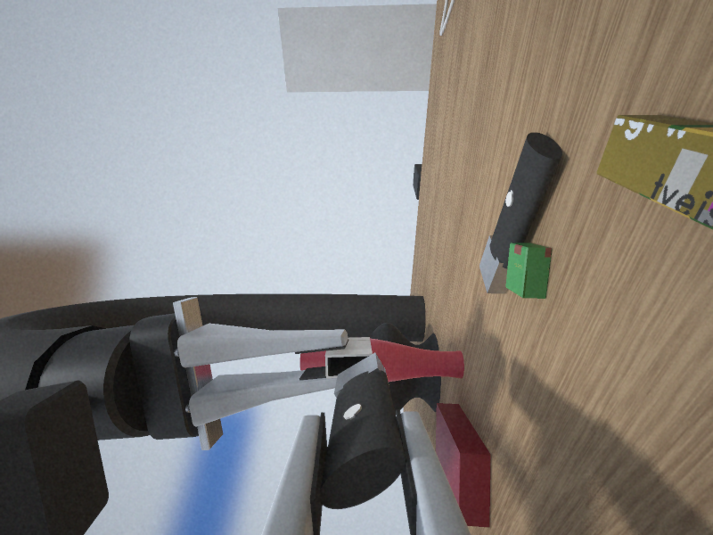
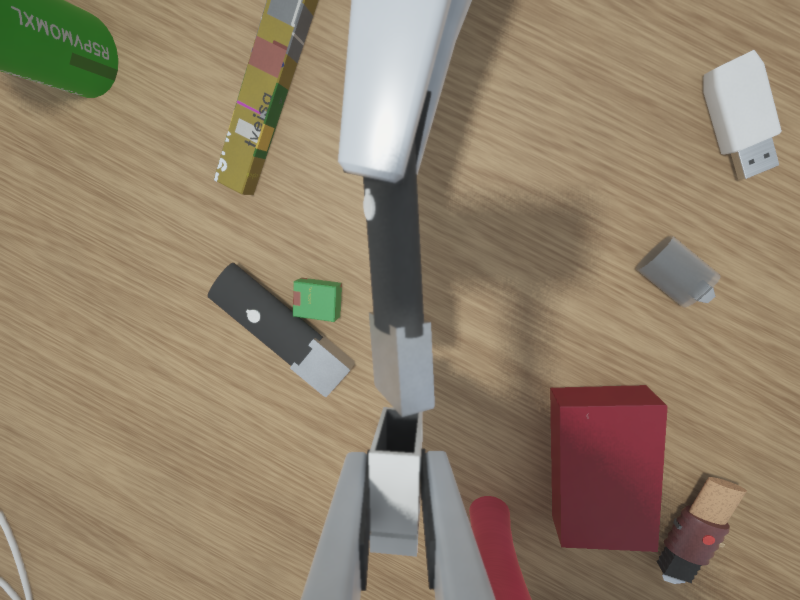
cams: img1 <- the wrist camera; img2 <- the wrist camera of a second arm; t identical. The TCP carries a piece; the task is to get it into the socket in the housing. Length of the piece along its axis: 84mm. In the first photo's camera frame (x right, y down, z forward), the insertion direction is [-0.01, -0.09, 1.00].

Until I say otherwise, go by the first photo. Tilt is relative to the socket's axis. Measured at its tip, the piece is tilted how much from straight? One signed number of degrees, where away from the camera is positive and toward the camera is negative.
+4°
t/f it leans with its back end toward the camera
true
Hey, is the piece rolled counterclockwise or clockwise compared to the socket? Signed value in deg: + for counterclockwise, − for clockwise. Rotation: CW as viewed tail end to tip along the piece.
29
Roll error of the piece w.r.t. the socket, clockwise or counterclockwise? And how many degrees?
29 degrees counterclockwise
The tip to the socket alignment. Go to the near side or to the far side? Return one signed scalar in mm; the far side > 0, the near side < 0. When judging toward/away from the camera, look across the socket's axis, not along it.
-0.1
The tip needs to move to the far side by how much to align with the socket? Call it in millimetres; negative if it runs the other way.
-0.1
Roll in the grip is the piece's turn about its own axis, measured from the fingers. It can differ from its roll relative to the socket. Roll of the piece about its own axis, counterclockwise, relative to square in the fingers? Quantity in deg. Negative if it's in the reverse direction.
29
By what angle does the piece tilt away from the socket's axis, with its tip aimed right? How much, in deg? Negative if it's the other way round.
1
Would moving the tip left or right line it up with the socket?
Left
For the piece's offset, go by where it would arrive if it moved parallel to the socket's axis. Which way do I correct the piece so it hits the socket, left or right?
left
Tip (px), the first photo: (361, 371)
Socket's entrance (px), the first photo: (349, 366)
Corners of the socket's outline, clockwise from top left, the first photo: (327, 357), (370, 355), (370, 374), (328, 376)
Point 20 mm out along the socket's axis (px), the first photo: (348, 382)
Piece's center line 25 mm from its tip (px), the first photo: (361, 390)
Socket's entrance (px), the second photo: (399, 428)
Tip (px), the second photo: (402, 397)
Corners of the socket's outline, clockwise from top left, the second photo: (386, 408), (419, 410), (414, 453), (374, 450)
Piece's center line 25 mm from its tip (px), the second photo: (397, 318)
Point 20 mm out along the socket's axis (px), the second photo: (399, 363)
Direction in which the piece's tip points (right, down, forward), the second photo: [0.06, 0.98, 0.19]
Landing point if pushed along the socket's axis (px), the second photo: (402, 417)
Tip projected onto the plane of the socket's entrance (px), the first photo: (361, 366)
